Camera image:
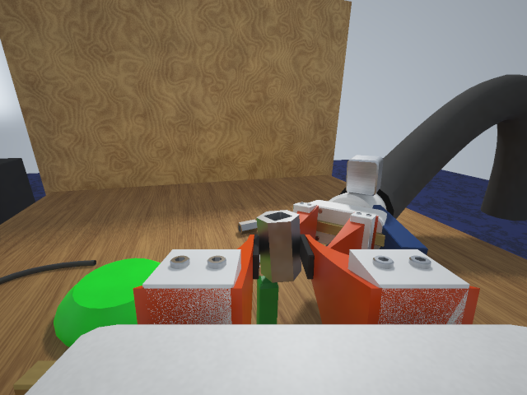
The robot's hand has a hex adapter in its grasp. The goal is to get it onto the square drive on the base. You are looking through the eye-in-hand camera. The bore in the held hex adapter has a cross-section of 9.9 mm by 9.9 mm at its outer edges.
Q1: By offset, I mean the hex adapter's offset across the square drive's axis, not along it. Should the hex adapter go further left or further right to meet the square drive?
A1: left
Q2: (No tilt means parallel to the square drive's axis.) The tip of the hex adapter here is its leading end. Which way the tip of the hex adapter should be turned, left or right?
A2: It should be turned to the left.
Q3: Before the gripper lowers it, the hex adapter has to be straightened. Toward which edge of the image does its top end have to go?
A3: Right
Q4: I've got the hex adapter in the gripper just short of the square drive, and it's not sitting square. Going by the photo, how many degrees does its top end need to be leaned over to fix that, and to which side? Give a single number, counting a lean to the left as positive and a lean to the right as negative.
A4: -6°
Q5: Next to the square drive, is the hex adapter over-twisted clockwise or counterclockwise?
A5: counterclockwise
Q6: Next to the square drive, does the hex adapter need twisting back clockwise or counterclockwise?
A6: clockwise
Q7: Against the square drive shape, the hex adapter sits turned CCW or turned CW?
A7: CCW
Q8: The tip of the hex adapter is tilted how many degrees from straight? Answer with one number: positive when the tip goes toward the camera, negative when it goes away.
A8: +5°
